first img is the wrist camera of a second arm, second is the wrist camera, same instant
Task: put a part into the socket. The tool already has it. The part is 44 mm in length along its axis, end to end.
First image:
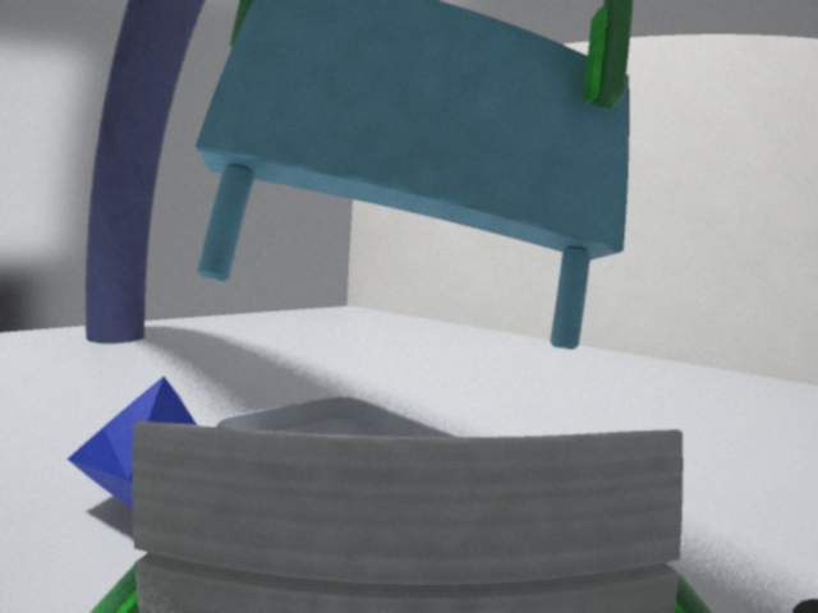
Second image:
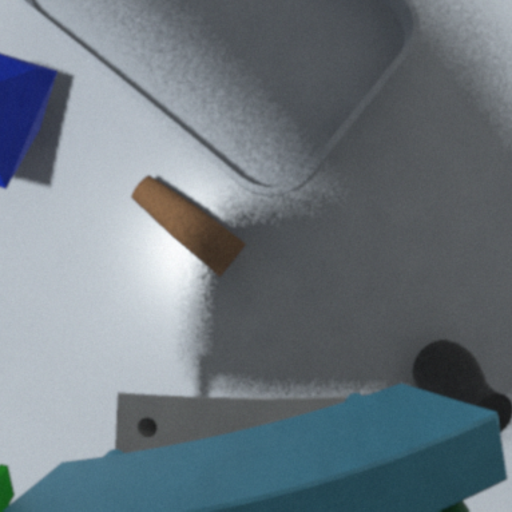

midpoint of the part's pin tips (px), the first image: (399, 316)
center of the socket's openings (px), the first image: (406, 437)
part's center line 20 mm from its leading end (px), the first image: (428, 162)
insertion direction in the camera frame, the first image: [-0.01, 0.97, -0.24]
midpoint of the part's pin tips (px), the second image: (235, 435)
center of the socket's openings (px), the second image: (250, 432)
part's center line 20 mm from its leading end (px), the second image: (238, 466)
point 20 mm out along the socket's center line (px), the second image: (236, 439)
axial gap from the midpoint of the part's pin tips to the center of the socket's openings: 14.4 mm
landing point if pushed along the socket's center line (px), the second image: (245, 430)
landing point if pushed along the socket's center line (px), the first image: (397, 437)
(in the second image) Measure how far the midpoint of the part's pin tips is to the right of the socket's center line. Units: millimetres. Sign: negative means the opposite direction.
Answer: -1.0
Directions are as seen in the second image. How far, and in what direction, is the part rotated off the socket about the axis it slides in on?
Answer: 14 degrees counterclockwise
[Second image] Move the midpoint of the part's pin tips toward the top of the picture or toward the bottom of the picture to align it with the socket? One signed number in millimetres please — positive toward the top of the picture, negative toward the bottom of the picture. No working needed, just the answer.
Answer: -0.4
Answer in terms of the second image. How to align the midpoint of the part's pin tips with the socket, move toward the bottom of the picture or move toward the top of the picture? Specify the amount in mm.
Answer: 0.4 mm down
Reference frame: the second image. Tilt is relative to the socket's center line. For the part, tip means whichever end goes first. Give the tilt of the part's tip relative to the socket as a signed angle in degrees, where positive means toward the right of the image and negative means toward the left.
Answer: -9°
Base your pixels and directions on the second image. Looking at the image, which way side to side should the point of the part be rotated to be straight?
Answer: Right
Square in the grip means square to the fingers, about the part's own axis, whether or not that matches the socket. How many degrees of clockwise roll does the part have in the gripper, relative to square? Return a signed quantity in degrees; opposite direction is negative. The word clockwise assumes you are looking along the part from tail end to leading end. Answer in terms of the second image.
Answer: -15
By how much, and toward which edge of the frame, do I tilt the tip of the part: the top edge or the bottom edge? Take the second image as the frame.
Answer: 10° toward the bottom edge
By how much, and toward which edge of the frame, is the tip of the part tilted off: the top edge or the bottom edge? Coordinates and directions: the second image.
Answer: 10° toward the top edge
